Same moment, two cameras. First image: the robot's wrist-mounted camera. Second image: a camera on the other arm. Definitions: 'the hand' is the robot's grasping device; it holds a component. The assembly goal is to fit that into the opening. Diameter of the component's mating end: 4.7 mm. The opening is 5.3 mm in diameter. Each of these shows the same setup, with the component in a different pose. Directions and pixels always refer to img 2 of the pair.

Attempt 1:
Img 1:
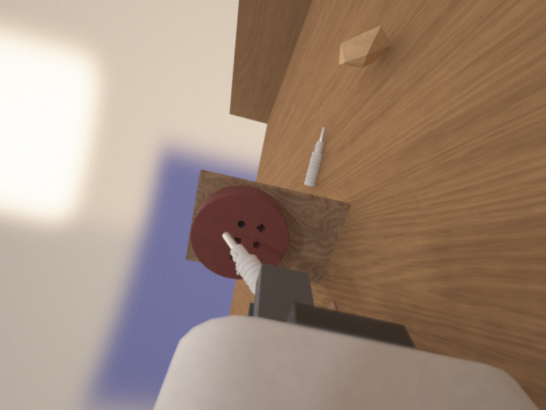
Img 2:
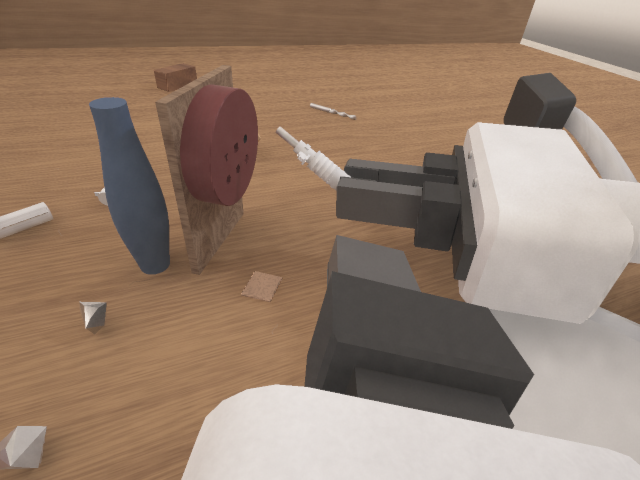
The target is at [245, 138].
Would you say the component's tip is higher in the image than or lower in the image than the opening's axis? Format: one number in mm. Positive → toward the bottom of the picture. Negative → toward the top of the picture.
-8.5
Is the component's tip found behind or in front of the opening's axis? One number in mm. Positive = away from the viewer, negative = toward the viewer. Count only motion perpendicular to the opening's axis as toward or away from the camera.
-2.4
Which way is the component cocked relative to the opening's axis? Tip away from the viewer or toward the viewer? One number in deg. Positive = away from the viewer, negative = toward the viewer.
-11
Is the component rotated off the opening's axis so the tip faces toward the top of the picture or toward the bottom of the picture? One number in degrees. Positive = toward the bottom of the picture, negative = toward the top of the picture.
-30

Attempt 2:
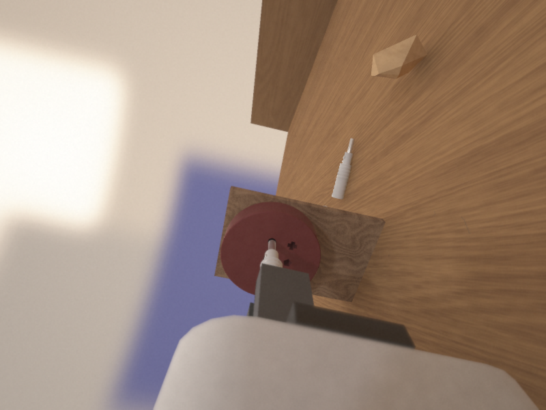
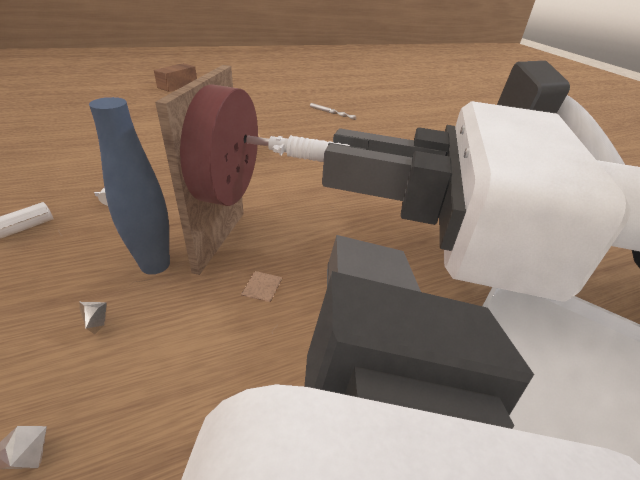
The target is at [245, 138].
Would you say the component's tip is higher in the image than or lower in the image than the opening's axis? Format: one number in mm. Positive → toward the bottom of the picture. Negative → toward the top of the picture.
0.0
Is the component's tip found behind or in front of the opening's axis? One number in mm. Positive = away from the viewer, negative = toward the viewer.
0.1
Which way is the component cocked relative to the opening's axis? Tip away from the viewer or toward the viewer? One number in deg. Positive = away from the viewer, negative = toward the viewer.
0
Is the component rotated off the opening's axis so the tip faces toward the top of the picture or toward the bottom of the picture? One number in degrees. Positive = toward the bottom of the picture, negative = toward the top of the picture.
0
